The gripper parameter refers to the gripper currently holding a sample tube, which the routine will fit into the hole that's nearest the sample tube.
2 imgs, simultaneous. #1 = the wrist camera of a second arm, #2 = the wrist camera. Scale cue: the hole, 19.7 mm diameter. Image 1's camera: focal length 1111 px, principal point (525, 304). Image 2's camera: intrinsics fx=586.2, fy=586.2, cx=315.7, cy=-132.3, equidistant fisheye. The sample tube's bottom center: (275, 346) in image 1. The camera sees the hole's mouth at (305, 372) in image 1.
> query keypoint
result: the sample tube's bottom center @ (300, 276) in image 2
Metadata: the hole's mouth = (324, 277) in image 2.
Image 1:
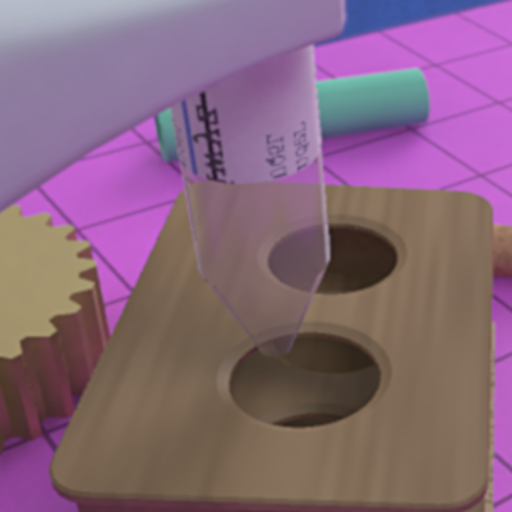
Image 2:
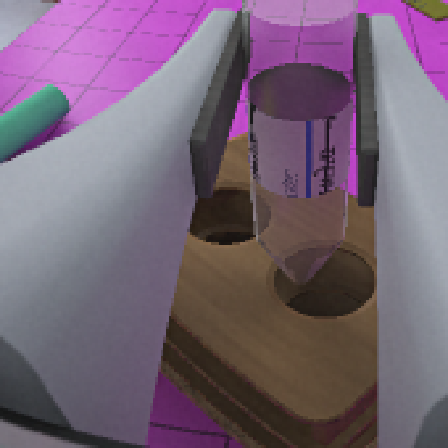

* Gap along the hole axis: 2.1 mm
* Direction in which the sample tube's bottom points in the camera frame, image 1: [-0.04, 0.79, 0.61]
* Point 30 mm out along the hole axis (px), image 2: (327, 164)
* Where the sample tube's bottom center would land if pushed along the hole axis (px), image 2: (300, 282)
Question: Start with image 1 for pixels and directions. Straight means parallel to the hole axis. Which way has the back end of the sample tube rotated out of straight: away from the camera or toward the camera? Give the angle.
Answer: Toward the camera, 2°
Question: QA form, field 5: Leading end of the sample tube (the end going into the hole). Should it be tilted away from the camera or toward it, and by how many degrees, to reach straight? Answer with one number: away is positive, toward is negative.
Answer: -2°
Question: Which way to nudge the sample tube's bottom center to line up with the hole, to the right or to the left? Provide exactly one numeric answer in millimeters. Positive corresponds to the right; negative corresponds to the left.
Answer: 3.6
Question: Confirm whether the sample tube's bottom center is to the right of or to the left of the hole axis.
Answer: Left
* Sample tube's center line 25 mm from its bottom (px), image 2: (299, 186)
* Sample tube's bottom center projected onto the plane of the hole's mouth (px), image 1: (276, 359)
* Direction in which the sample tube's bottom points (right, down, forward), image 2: [-0.01, 0.98, 0.20]
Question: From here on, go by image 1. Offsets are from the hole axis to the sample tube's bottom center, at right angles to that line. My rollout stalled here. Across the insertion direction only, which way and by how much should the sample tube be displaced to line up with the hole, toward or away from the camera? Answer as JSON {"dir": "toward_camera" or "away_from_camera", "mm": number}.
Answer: {"dir": "toward_camera", "mm": 3.4}
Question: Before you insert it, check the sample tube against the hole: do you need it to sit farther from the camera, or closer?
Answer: Closer
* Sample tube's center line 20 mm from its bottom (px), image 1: (259, 219)
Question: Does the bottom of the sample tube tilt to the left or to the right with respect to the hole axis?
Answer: Right
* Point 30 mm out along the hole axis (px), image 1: (291, 171)
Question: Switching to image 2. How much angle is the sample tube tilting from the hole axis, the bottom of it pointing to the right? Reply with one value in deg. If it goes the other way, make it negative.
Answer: -1
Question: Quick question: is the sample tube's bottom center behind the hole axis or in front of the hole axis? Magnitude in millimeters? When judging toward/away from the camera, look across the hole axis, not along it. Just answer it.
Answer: In front, 1.3 mm
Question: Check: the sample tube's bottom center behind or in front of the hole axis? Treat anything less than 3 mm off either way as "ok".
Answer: ok
